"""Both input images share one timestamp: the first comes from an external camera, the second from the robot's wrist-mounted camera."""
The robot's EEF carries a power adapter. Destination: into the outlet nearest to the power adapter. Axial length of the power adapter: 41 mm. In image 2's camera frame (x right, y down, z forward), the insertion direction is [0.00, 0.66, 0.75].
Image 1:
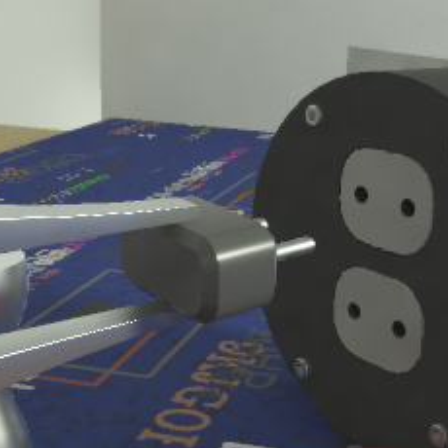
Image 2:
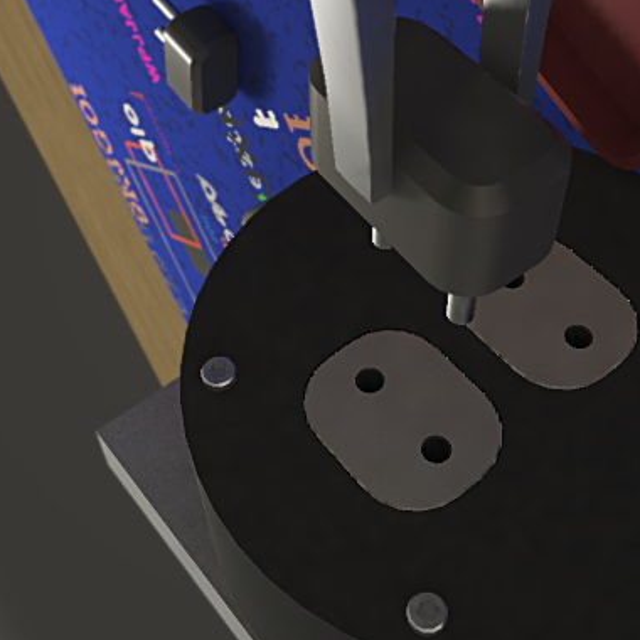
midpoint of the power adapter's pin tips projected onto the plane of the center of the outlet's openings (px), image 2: (415, 401)
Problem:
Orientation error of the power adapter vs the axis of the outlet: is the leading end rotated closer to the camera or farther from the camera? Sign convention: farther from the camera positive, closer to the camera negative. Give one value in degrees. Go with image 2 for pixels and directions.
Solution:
-1
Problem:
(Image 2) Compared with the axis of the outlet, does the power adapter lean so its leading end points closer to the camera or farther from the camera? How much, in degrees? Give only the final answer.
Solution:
1 degree closer
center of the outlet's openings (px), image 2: (402, 414)
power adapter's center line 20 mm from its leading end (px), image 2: (428, 195)
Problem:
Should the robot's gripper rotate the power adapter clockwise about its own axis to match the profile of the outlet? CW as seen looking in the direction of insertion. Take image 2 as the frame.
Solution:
no
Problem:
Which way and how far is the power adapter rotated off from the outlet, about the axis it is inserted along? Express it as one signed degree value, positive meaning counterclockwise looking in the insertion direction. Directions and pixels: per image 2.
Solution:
-2°
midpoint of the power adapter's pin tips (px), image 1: (286, 234)
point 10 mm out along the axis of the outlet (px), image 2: (403, 386)
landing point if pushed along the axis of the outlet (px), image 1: (384, 213)
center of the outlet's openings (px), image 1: (383, 201)
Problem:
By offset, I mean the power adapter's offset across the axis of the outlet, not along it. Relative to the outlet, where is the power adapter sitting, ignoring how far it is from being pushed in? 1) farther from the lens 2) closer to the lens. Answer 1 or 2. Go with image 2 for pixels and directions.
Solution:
1
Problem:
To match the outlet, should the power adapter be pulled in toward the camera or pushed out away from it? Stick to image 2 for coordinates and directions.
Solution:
Pulled in
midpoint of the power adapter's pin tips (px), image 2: (422, 277)
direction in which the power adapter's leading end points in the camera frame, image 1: [0.70, -0.16, 0.70]
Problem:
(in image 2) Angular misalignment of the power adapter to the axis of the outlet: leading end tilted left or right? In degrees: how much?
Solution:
1 degree left
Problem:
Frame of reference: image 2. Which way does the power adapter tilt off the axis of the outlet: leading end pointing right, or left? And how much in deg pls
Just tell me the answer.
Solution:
1 degree left
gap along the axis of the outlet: 39.3 mm
